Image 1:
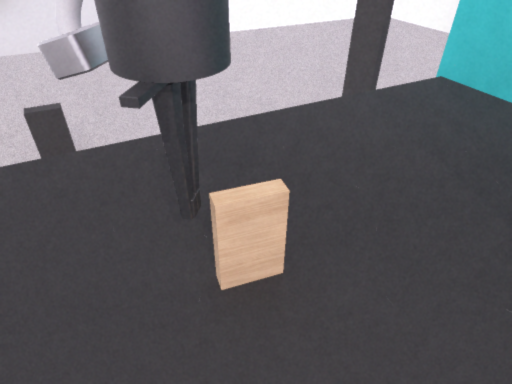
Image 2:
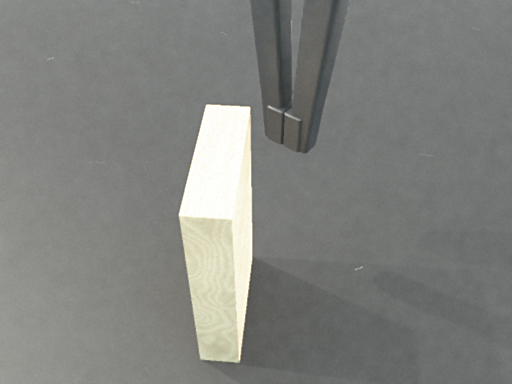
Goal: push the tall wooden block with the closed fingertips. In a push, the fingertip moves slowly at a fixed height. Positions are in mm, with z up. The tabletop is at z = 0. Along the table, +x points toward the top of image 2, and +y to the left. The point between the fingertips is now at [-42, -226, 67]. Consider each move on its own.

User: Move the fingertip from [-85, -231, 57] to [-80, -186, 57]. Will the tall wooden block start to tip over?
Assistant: Yes

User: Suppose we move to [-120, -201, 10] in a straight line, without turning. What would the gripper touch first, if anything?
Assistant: The tall wooden block

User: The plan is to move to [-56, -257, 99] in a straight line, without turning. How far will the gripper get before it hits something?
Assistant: All the way

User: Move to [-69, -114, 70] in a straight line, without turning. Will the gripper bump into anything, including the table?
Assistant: Yes.
